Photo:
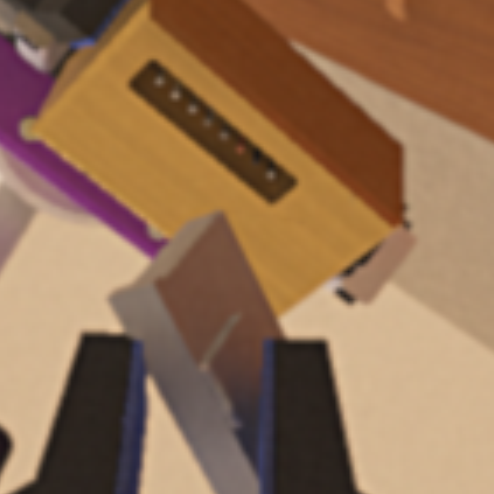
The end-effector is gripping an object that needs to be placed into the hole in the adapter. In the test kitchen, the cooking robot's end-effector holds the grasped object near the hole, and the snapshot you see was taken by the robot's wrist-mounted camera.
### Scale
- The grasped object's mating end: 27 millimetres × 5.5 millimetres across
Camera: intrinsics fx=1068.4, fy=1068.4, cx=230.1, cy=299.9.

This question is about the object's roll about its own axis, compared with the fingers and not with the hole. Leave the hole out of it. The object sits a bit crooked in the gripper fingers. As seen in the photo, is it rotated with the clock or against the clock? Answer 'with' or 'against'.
against
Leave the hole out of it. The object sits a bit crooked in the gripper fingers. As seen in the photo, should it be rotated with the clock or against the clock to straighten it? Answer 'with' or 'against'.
with
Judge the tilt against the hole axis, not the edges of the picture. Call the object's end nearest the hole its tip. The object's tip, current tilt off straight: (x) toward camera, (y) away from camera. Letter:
y
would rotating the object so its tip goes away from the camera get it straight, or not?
no
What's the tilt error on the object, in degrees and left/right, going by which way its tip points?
14° right
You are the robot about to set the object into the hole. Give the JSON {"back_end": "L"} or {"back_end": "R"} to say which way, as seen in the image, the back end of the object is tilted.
{"back_end": "L"}
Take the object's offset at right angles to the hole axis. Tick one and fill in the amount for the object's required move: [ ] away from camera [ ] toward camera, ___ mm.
Toward camera, 4.7 mm
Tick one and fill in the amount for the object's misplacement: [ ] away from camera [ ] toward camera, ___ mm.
Away from camera, 4.7 mm
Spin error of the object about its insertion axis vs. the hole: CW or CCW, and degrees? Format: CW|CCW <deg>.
CW 19
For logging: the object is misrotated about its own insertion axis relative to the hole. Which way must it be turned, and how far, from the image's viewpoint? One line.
counterclockwise 19 degrees
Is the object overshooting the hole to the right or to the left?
right
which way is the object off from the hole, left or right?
right
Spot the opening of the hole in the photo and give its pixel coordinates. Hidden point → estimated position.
[214, 134]
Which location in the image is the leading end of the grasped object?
[252, 311]
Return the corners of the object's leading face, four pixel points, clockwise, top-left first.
[184, 221], [223, 207], [318, 397], [280, 406]
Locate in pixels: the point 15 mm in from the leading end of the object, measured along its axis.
[209, 377]
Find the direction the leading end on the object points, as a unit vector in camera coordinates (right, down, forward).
[0.33, -0.47, 0.82]
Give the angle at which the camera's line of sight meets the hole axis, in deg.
31°
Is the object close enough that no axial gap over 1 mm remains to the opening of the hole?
No
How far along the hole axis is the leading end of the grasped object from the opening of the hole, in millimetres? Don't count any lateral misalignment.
30.2 mm
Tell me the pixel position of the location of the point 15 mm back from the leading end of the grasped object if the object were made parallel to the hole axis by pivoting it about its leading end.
[237, 397]
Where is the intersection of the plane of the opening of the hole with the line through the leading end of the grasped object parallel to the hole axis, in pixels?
[276, 177]
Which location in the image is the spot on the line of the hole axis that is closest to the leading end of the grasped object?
[179, 264]
